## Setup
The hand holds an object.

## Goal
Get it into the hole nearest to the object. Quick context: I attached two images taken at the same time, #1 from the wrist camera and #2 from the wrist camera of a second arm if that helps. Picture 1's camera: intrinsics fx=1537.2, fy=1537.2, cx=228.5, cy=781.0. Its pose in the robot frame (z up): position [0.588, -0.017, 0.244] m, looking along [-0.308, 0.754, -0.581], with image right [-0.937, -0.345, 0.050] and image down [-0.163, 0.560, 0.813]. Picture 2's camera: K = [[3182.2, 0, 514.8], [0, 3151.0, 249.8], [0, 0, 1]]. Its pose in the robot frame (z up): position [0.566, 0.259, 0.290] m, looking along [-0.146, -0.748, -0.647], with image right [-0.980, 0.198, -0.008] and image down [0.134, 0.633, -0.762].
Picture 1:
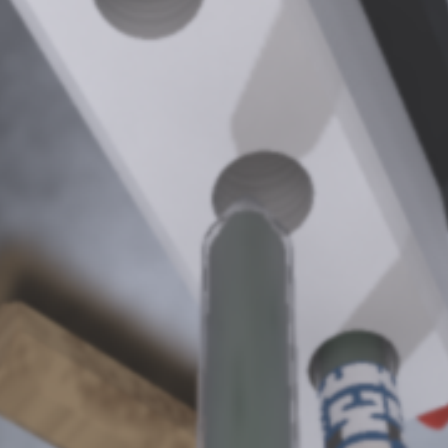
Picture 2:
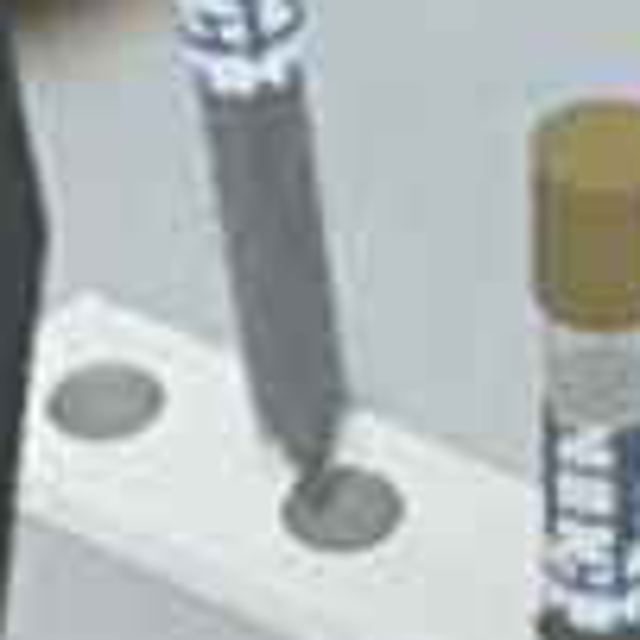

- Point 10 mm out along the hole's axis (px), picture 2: (337, 424)
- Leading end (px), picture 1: (247, 204)
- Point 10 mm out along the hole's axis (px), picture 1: (269, 256)
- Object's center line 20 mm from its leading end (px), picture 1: (247, 324)
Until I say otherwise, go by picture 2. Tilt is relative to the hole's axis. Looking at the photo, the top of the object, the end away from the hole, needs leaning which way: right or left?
right
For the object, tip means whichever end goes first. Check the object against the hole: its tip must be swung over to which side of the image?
Left
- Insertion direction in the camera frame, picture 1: [-0.05, -0.81, 0.58]
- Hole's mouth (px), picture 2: (342, 509)
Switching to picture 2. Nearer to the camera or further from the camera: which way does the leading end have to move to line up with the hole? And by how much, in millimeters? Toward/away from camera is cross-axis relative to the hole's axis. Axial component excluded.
0.5 mm nearer
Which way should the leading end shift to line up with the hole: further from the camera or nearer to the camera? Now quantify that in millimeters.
0.5 mm nearer
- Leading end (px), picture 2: (313, 480)
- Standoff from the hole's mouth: 3.2 mm
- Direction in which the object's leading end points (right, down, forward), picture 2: [0.07, 0.76, 0.65]
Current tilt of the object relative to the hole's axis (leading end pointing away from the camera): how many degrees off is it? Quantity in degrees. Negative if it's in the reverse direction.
0
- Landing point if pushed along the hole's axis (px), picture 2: (315, 507)
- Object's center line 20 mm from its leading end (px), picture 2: (285, 303)
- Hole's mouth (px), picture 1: (263, 197)
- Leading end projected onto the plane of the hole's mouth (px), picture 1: (245, 185)
